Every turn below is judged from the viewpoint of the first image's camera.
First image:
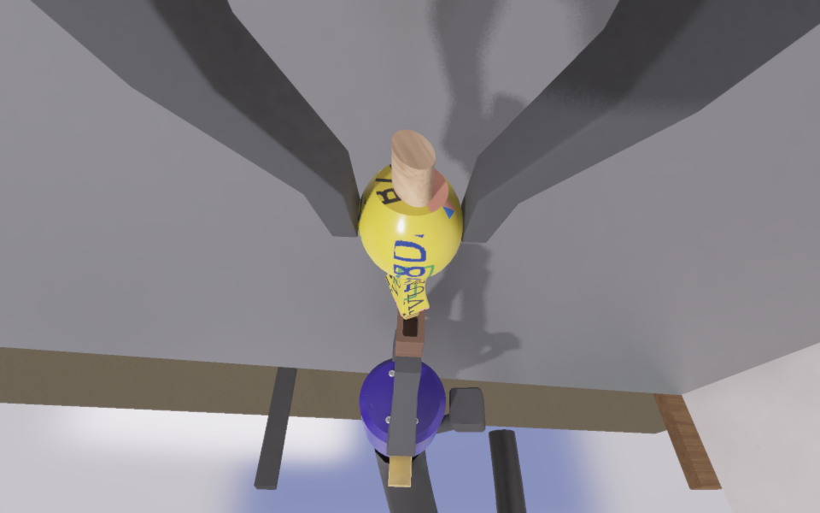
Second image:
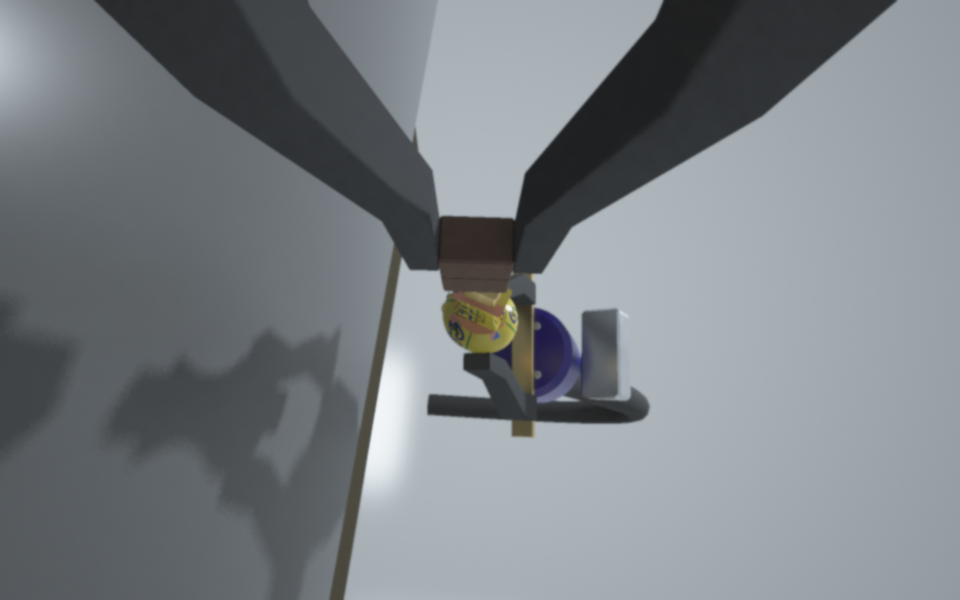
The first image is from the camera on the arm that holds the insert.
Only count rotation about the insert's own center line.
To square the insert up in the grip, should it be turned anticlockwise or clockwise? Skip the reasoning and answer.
Clockwise
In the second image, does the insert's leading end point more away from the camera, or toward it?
Toward
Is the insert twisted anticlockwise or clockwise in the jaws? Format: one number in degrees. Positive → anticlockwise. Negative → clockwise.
+23
